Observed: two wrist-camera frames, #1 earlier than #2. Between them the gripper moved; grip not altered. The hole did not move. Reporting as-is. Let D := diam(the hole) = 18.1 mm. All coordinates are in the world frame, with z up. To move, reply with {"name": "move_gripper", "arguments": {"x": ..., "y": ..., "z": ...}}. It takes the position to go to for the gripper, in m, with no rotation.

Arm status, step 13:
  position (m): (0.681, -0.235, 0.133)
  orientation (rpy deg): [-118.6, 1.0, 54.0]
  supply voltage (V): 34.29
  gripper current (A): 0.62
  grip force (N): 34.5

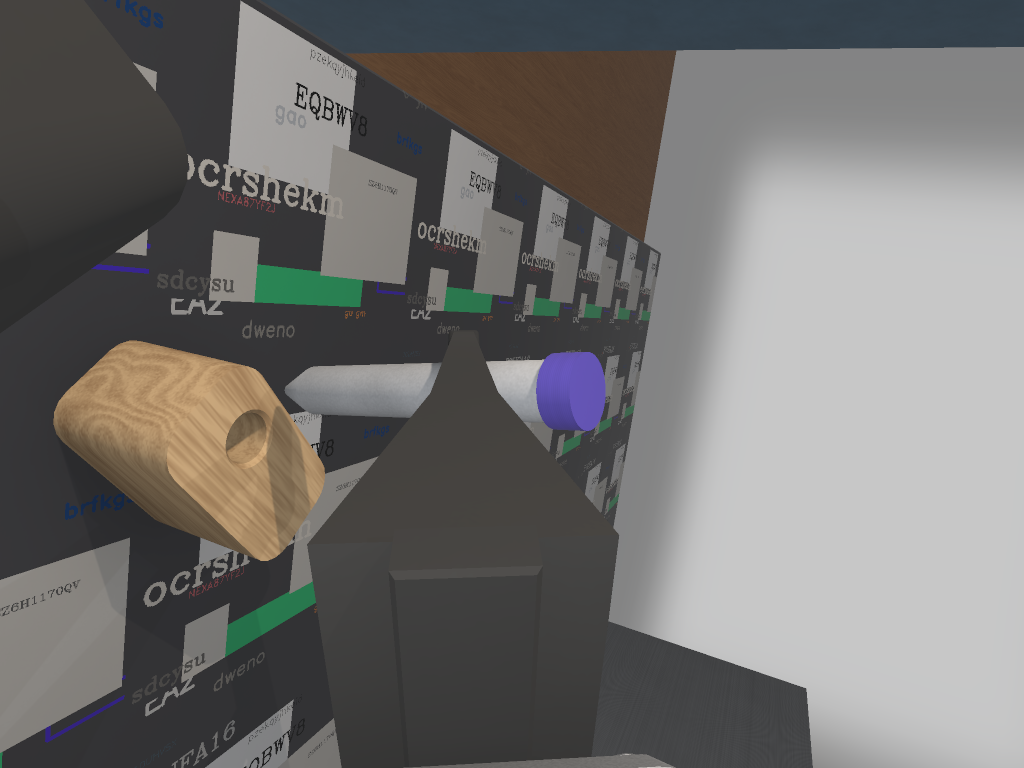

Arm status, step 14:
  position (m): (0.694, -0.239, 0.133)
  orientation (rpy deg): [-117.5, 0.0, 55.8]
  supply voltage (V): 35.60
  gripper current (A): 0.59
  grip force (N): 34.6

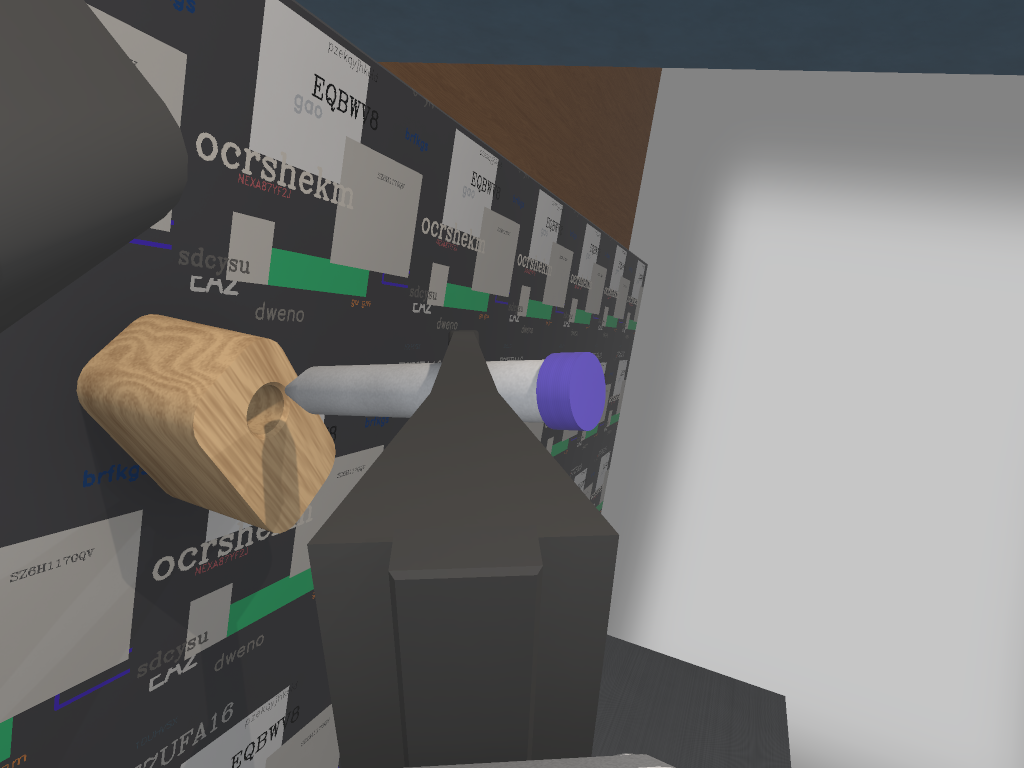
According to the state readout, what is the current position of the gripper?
(0.694, -0.239, 0.133)
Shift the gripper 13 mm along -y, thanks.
{"name": "move_gripper", "arguments": {"x": 0.694, "y": -0.252, "z": 0.133}}
